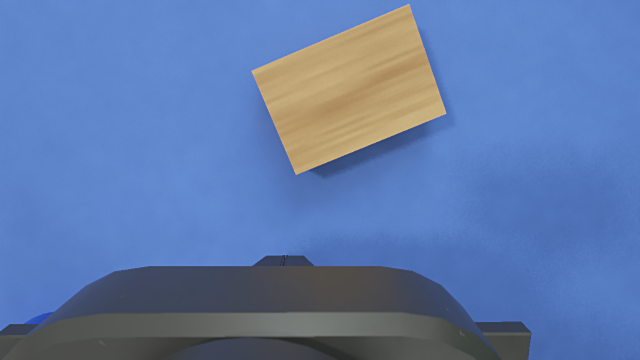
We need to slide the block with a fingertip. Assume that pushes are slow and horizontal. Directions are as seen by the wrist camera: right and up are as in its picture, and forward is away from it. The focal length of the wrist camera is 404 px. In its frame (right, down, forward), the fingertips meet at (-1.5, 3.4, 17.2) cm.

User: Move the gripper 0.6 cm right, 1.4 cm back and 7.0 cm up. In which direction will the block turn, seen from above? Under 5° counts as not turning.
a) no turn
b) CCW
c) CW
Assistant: c

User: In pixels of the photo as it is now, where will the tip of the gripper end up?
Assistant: (296, 88)

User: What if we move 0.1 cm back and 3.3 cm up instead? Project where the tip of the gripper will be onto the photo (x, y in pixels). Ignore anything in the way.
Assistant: (284, 183)

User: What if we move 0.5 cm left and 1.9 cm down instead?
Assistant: (273, 306)
